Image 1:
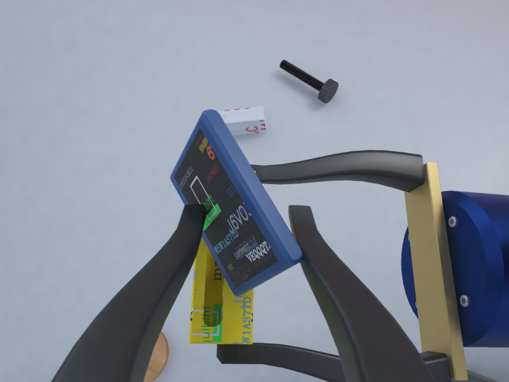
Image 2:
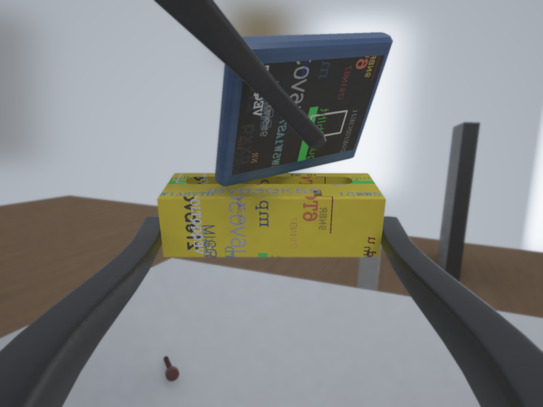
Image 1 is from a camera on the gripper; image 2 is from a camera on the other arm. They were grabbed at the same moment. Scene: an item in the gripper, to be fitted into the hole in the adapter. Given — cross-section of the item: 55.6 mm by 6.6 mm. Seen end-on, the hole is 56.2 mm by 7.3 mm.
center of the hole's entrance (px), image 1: (216, 251)
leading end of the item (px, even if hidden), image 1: (206, 232)
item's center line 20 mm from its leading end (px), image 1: (224, 212)
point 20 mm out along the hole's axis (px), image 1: (218, 242)
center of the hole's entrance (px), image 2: (269, 180)
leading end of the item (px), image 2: (289, 168)
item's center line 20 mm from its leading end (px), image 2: (301, 116)
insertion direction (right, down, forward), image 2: [0.00, 0.92, 0.39]
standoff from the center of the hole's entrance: 0.0030 m
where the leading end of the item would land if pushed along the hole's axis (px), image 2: (289, 176)
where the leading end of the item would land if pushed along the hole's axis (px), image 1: (206, 233)

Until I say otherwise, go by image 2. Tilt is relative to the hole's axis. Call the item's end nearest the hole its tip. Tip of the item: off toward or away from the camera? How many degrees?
Away, 16.5°

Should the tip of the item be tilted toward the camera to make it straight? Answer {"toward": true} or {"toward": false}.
{"toward": true}

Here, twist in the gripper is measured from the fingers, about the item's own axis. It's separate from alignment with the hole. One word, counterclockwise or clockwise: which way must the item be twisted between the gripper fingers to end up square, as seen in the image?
clockwise

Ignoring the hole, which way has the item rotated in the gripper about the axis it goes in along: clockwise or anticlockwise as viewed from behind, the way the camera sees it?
anticlockwise

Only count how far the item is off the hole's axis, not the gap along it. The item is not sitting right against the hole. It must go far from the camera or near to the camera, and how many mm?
Near to the camera, by 4.3 mm.

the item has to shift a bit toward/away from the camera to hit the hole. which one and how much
toward, 4.3 mm

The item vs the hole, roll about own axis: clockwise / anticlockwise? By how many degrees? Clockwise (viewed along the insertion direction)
31.8 deg anticlockwise

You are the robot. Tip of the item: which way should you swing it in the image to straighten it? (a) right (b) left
a

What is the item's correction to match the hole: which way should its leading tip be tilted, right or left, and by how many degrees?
Right, 9.2 degrees
